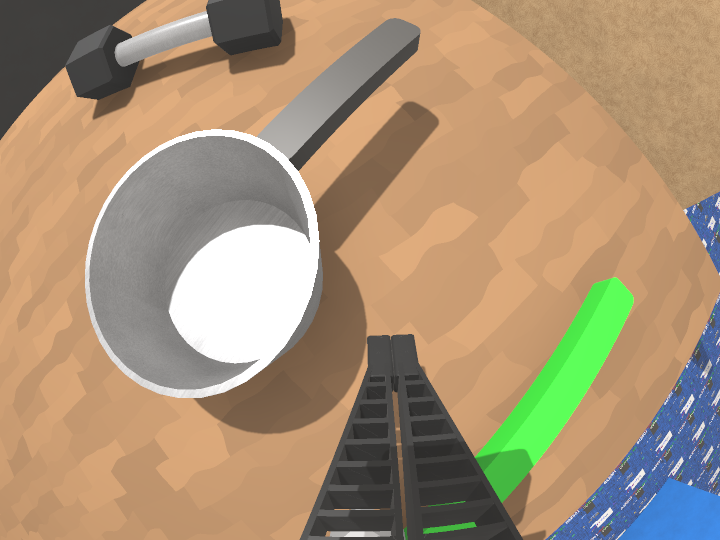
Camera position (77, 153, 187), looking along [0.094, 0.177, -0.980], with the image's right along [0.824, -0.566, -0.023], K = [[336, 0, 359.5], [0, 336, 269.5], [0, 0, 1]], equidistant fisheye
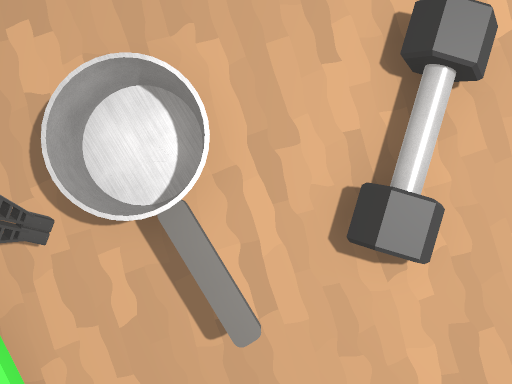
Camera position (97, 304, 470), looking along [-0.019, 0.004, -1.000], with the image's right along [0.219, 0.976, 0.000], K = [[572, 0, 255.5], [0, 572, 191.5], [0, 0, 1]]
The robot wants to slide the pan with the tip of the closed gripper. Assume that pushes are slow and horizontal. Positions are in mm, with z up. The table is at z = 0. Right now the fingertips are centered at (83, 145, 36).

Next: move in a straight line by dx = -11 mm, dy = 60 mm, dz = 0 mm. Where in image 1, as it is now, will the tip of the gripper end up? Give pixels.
(297, 250)

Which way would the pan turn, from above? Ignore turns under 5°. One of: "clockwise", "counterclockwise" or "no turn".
counterclockwise
